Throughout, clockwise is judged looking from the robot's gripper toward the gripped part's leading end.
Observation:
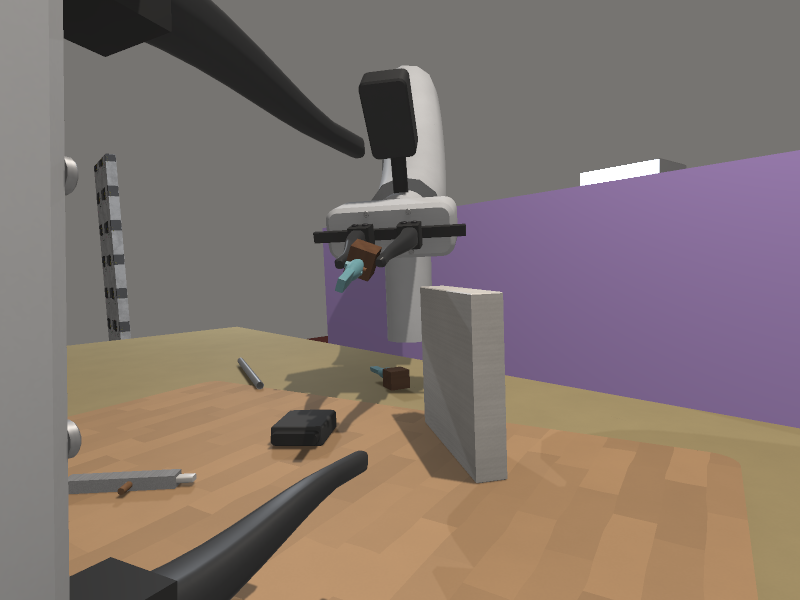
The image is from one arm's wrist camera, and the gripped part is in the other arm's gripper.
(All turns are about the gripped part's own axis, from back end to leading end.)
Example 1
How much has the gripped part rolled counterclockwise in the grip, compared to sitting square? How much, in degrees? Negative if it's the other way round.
23
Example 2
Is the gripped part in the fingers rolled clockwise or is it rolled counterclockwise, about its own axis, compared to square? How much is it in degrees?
counterclockwise, 23 degrees
